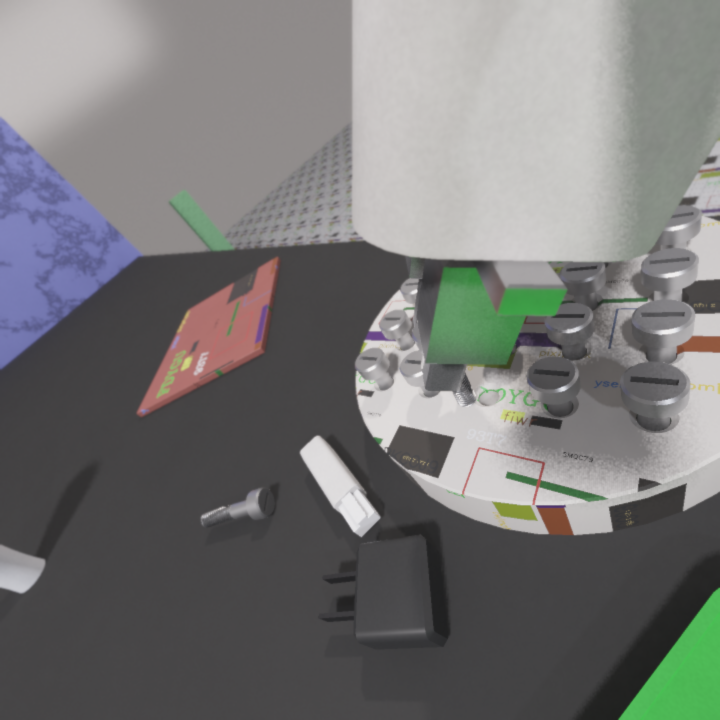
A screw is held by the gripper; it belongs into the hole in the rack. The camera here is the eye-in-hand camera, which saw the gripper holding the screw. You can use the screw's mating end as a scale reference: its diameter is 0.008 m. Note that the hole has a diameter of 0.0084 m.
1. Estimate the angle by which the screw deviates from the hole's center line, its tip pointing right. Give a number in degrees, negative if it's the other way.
-1

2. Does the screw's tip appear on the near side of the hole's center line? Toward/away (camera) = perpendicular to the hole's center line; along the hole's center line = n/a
No

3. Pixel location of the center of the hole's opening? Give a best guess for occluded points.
(487, 394)

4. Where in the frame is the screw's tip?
(466, 399)

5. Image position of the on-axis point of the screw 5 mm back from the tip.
(463, 392)

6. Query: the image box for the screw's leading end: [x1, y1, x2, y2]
[457, 392, 476, 407]

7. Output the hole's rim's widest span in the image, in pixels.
22

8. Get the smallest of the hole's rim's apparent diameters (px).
17

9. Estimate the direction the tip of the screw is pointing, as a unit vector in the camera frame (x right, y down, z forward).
[0.46, 0.66, 0.60]

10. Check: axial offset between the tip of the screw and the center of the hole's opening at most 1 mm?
Yes

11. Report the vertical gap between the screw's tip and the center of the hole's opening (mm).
0.2

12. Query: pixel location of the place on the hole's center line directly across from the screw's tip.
(487, 394)

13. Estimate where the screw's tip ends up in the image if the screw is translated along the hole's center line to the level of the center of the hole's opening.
(467, 400)
